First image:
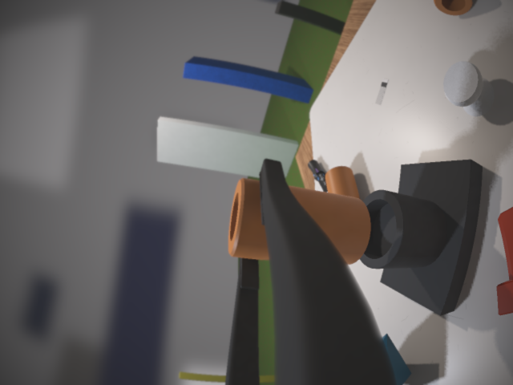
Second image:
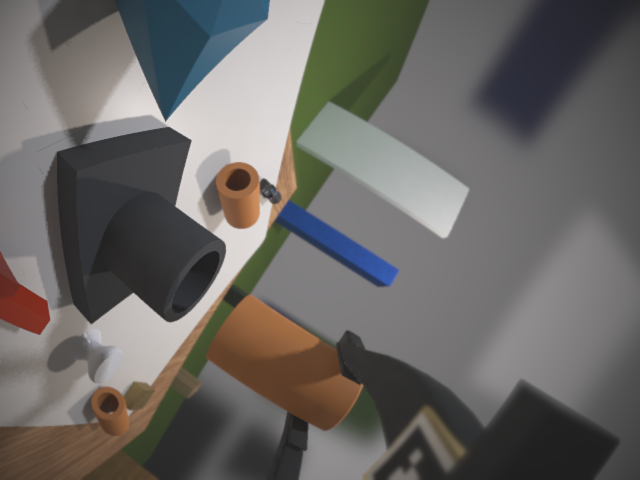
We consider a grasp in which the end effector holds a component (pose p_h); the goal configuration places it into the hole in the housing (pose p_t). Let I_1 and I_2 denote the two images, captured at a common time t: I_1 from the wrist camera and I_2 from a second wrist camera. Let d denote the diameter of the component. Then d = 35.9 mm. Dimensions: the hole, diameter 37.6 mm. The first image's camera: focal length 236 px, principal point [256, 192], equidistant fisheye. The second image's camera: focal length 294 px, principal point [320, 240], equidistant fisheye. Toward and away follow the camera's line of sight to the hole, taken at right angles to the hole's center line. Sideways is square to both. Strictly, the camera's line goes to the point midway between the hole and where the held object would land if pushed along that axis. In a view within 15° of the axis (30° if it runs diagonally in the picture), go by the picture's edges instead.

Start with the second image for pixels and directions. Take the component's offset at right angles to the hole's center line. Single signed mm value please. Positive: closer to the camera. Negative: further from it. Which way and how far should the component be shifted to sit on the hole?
-7.7
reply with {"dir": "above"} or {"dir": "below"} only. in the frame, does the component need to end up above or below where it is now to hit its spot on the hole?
{"dir": "above"}
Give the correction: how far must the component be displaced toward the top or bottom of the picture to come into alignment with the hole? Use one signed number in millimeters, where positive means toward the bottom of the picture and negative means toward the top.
-7.8 mm
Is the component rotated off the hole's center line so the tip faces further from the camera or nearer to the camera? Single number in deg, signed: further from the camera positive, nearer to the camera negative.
0
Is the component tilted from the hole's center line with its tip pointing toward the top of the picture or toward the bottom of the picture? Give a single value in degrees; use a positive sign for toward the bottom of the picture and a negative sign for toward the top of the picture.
0
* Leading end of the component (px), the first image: [349, 230]
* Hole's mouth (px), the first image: [375, 228]
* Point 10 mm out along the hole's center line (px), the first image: [363, 227]
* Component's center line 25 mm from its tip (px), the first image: [307, 226]
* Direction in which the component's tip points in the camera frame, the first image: [0.97, 0.15, 0.19]
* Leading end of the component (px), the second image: [229, 327]
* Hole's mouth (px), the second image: [196, 282]
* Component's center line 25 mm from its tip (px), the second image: [276, 358]
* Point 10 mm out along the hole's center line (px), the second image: [212, 294]
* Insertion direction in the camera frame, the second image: [-0.84, -0.54, 0.06]
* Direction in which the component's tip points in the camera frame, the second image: [-0.84, -0.54, 0.06]
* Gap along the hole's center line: 27.3 mm
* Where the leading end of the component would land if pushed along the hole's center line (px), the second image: [183, 292]
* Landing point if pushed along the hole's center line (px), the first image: [386, 234]
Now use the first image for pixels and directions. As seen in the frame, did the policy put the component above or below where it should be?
Below
